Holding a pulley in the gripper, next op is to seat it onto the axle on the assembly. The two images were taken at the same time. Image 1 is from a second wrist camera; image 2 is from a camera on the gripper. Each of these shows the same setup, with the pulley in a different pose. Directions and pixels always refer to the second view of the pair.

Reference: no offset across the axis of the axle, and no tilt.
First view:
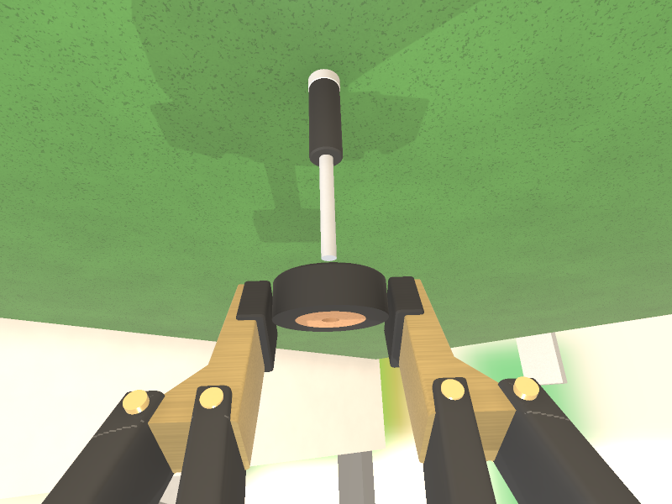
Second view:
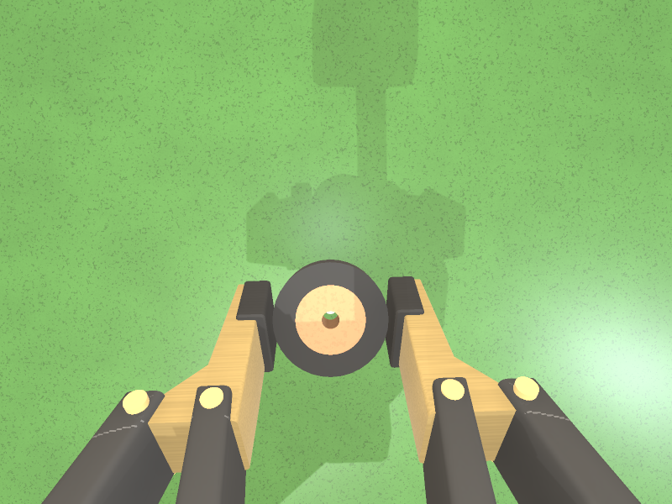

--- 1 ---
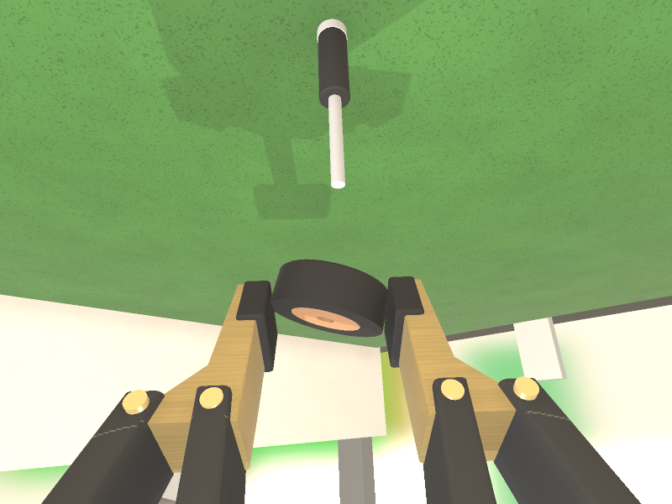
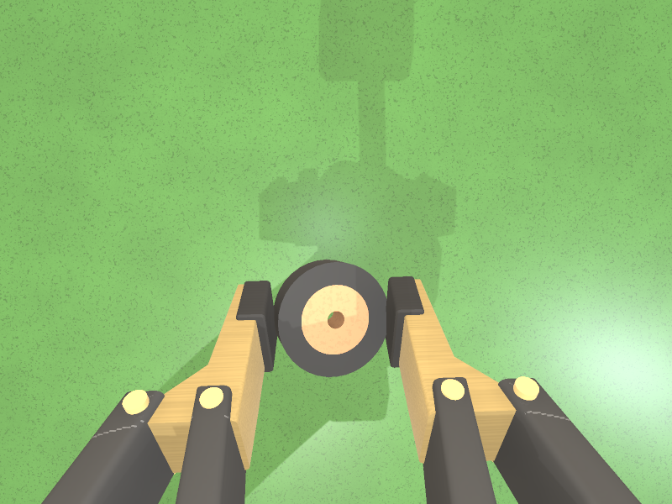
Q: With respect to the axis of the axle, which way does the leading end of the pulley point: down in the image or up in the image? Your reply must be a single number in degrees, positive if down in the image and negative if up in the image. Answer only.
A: 0
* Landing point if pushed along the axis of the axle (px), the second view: [326, 294]
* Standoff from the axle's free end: 34 mm
